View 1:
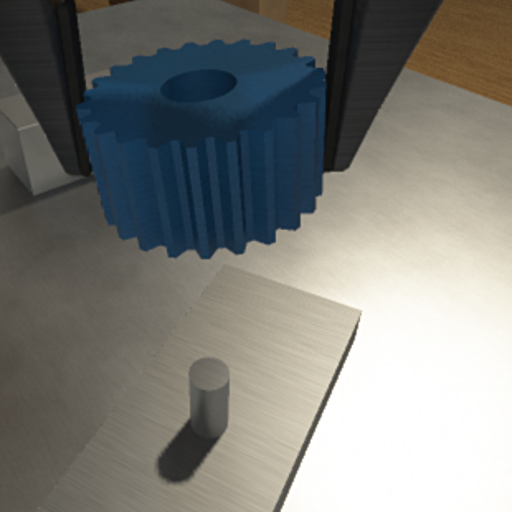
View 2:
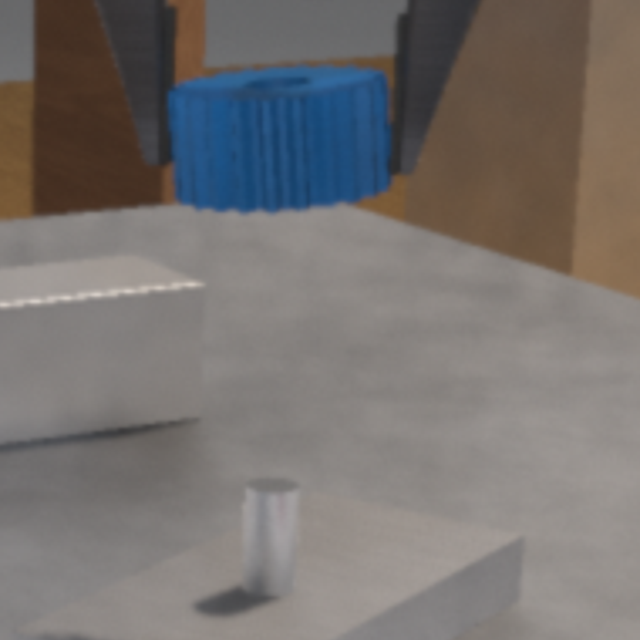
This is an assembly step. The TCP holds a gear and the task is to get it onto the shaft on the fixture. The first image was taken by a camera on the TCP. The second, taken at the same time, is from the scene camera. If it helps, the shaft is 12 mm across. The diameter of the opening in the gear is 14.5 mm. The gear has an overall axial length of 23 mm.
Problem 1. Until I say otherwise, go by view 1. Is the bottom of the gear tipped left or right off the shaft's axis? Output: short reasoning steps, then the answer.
Bottom at (209, 187)
20 mm back along its center line: (200, 100)
If it were straight, that would be at (209, 99)
The difference has a component of 9.8 px left
At about 5.26 px/mm, that's 9.8 / 5.26 = 1.9 mm
Its back end leans asin(1.9 / 20) = 5° that way, so its bottom points right
Answer: right

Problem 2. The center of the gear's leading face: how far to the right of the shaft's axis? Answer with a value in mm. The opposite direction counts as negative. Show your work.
Bottom at (209, 187), shaft at (209, 373)
Gap along the axis ≈ 66.6 mm
Pushed straight on, it lands at (210, 382)
Its miss has a component of 1.0 px right
Scale that way ≈ 3.47 px/mm
Offset = 1.0 / 3.47 = 0.3 mm
Answer: 0.3

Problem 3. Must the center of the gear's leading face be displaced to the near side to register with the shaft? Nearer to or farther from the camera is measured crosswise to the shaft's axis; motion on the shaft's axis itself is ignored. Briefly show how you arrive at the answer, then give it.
View 1: bottom at (209, 187), shaft at (209, 373)
View 2: bottom at (283, 191), shaft at (272, 485)
Let g be the gap along the axis, d the offset away from view 1's camera, and s the offset to the right in view 1
s ≈ 0.3 mm
In view 1 it looks 38.5 mm out along the axis: 0.62 g + 0.79 d = 38.5
In view 2 it looks 62.7 mm out along the axis: 0.96 g + 0.29 d - 0.02 s = 62.7
Solving: g = 66.3 mm, d = -3.3 mm
Answer: no

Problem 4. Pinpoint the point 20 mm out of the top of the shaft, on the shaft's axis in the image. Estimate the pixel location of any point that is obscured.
(209, 326)

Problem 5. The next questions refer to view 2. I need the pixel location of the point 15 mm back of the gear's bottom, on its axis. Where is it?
(279, 120)

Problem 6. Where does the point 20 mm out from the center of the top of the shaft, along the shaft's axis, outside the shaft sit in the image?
(275, 398)

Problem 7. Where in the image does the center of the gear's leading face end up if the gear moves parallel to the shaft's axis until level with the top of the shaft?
(272, 489)

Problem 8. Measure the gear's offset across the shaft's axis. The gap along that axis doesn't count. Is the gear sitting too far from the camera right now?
No

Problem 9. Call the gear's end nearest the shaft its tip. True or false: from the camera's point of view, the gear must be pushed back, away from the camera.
True
